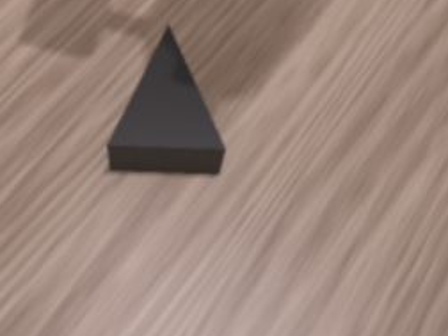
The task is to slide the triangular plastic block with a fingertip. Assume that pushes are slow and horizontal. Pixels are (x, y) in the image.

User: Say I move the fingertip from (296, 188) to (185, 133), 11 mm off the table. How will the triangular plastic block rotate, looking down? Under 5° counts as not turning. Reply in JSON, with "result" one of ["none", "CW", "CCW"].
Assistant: {"result": "CW"}
